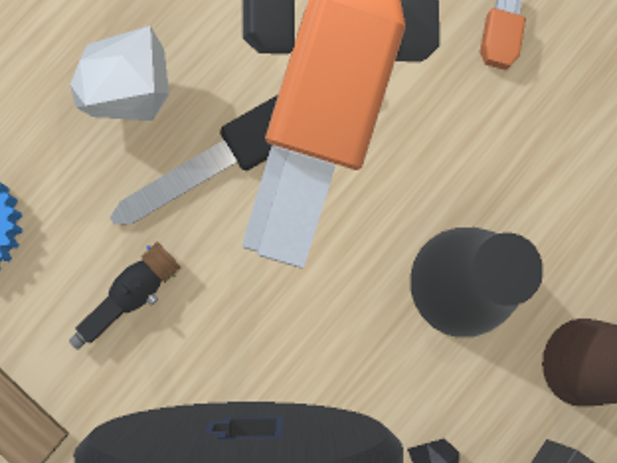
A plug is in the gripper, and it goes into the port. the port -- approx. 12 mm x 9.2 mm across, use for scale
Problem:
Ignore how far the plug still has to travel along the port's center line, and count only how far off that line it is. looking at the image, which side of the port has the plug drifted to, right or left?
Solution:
right
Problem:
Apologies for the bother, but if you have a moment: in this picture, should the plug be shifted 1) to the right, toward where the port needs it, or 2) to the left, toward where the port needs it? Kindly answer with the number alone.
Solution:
2
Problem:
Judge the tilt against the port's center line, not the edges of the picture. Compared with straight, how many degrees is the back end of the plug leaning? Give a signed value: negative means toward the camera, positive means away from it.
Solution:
-6.8°
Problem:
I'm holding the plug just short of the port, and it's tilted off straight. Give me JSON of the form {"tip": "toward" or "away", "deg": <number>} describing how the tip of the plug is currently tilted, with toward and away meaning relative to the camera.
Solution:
{"tip": "away", "deg": 6.8}
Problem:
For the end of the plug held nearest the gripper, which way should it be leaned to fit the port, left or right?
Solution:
left
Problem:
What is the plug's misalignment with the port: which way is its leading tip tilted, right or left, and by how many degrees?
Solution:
Left, 17.5 degrees
